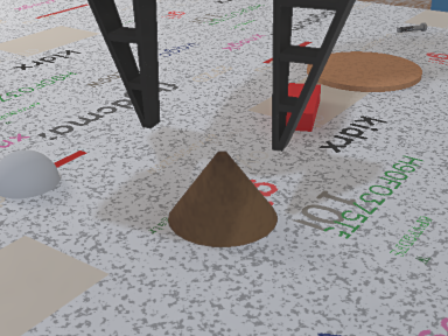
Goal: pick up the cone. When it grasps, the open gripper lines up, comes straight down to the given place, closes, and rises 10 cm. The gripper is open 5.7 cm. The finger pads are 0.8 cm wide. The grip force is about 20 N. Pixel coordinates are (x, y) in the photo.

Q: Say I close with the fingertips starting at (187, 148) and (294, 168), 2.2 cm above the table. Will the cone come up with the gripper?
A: No
